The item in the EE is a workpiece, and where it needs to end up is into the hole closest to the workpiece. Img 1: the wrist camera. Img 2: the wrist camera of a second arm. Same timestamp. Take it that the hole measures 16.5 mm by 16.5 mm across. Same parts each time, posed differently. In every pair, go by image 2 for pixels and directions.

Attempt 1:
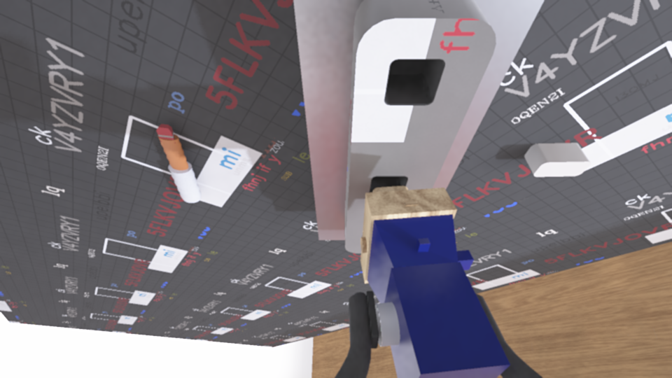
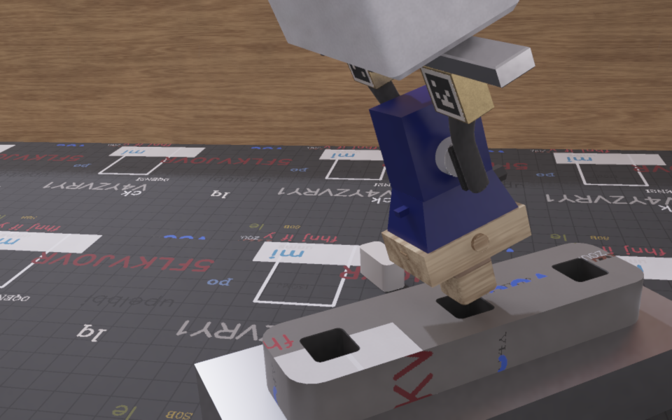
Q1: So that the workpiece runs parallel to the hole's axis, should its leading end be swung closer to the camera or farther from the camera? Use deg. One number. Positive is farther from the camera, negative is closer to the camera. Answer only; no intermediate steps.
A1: -3.5

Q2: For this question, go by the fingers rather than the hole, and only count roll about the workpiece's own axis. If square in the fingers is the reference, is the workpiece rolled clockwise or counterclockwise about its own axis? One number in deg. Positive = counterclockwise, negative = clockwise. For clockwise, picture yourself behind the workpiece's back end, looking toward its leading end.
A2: 0.6

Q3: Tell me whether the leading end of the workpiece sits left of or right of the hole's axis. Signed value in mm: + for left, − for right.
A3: -1.5

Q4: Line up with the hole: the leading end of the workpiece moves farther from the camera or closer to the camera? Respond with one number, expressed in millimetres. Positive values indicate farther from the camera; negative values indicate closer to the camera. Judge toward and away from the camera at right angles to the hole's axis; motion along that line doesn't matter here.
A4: -1.0

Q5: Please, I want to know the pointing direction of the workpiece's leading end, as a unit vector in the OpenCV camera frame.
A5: [0.29, 0.88, 0.38]

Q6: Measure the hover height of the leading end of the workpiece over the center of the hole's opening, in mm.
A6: 5.8

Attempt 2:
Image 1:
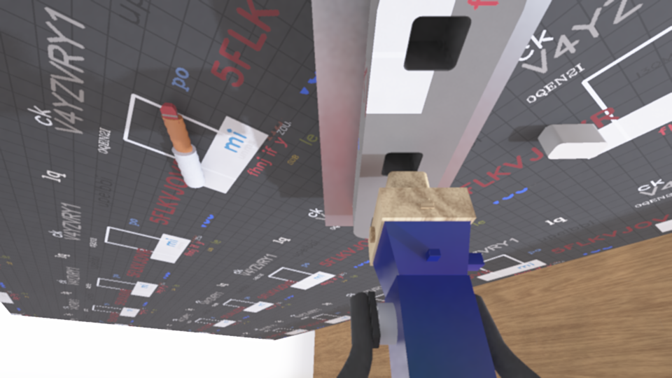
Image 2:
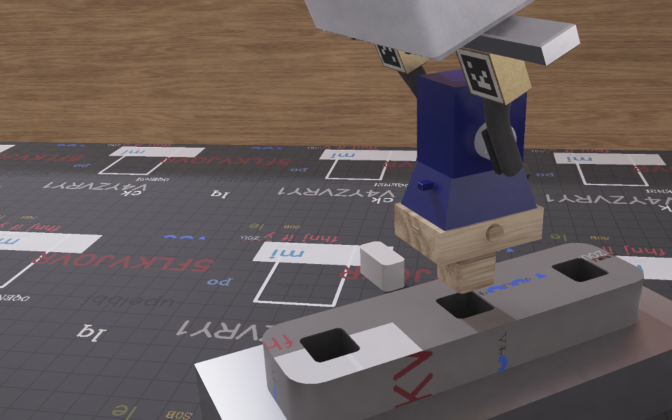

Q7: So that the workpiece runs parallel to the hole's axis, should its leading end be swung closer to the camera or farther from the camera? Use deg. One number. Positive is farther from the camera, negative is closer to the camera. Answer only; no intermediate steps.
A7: 0.0

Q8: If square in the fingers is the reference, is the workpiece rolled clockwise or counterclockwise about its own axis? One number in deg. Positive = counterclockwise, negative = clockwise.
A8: 0.0

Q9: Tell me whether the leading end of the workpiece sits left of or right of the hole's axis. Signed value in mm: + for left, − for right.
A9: 0.0

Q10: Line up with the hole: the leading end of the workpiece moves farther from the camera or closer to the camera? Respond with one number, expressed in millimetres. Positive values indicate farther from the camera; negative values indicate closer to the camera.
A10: 0.0

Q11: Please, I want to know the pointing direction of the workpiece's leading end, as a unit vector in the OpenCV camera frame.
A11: [0.04, 0.92, 0.38]

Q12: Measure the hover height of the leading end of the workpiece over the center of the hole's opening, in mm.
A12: 10.0

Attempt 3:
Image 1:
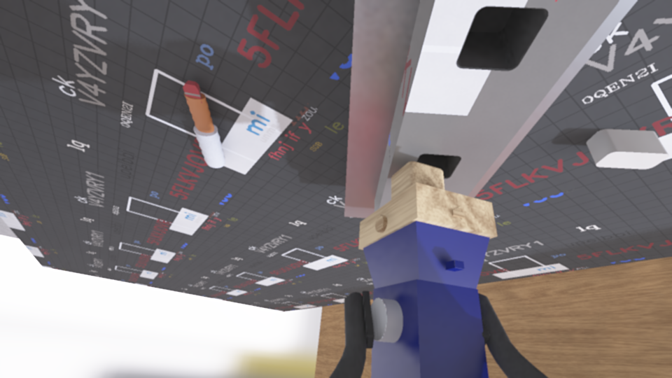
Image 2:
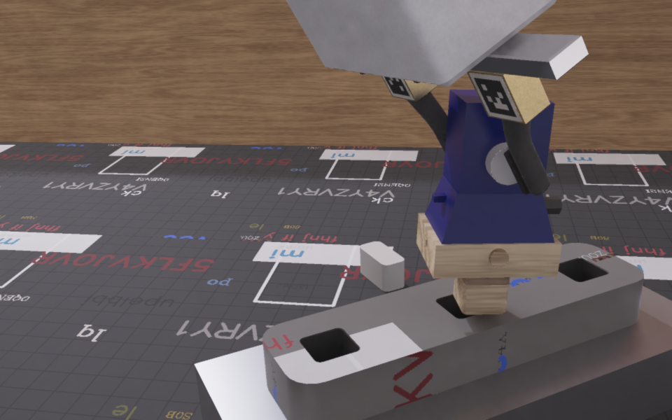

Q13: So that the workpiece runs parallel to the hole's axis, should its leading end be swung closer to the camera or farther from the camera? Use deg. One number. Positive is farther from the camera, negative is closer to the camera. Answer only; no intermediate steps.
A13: 2.8

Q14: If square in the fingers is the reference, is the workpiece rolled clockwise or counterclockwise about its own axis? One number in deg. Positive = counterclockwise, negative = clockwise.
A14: -20.2

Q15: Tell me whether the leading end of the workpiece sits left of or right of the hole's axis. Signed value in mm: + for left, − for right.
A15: -5.1

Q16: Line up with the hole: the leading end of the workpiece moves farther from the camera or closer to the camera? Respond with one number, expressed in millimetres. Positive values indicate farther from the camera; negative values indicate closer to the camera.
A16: 6.6

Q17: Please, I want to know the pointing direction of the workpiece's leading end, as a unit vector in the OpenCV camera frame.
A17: [-0.02, 0.94, 0.34]

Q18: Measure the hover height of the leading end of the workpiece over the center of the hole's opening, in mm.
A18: 4.0

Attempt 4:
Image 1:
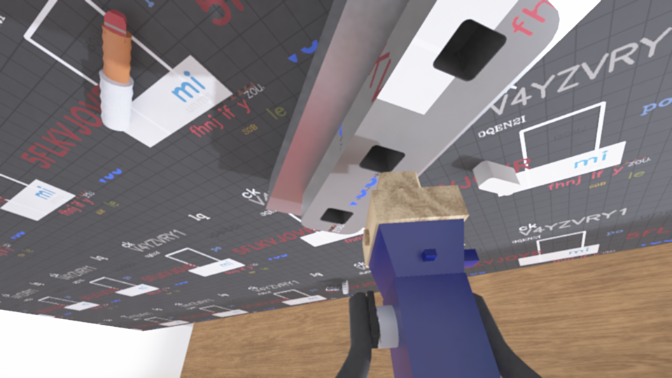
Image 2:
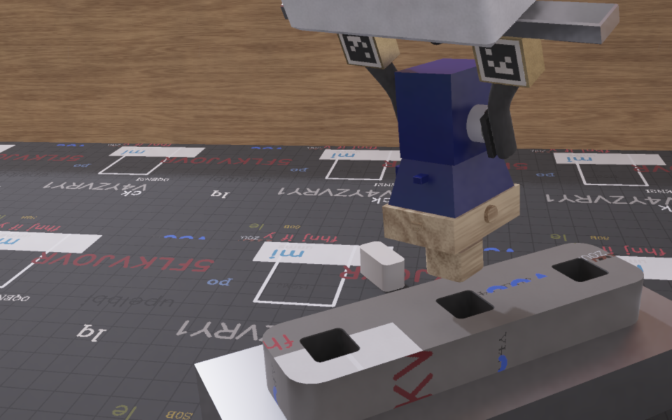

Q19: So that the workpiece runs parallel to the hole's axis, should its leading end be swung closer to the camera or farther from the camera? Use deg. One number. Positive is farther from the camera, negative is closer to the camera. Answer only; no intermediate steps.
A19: 2.2

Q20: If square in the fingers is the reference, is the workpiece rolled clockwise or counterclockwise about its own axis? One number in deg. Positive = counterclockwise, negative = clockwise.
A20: 0.0

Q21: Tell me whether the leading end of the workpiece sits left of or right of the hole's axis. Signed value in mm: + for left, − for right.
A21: 3.9

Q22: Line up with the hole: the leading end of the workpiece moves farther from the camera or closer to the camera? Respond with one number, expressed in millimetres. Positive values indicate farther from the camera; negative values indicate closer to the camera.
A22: -3.0

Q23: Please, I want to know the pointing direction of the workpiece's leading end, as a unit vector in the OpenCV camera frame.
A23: [0.09, 0.94, 0.33]

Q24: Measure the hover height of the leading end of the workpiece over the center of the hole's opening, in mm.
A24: 12.4

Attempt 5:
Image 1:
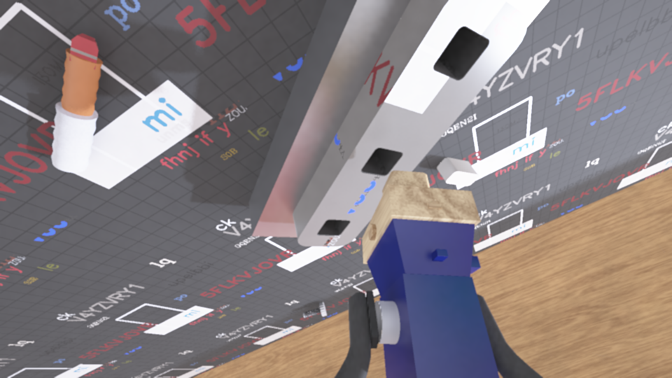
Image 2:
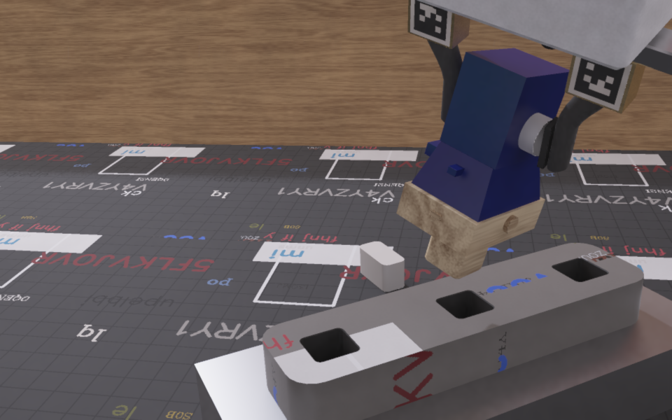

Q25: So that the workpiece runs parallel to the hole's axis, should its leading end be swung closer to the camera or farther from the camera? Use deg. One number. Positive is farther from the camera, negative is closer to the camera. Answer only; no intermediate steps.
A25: -3.3

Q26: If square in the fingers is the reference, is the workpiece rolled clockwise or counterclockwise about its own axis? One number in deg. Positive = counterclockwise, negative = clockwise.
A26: -7.7

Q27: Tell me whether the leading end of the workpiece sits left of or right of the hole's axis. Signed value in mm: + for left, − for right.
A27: 4.9

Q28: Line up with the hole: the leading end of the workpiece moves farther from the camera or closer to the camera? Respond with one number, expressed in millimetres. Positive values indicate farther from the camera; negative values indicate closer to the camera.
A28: 3.3

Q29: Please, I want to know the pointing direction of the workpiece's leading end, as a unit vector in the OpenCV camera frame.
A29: [-0.20, 0.86, 0.46]

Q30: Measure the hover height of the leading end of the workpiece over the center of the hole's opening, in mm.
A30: 18.6
